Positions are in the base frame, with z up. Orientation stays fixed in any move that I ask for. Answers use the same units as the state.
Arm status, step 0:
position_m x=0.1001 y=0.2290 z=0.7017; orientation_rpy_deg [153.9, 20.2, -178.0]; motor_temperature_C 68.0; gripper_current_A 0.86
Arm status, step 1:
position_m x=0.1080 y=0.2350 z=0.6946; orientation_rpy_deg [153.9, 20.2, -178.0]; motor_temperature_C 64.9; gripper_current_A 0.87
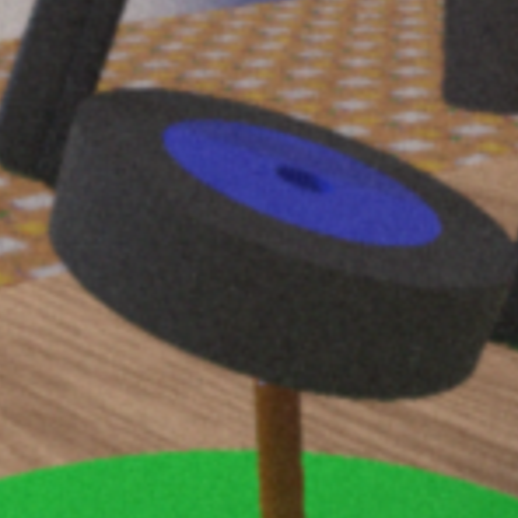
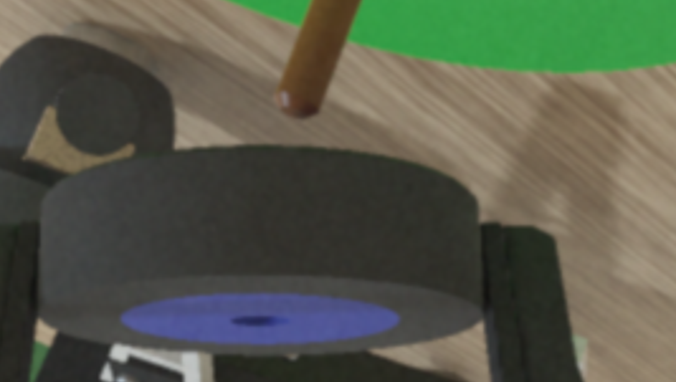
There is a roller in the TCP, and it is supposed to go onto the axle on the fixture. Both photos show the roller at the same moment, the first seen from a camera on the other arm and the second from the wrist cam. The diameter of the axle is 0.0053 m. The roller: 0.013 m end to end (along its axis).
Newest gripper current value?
0.87 A
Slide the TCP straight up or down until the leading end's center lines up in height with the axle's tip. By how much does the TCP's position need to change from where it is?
x=0.0000 y=0.0000 z=-0.0102
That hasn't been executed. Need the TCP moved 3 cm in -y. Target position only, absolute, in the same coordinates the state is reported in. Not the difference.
x=0.1080 y=0.2050 z=0.6946
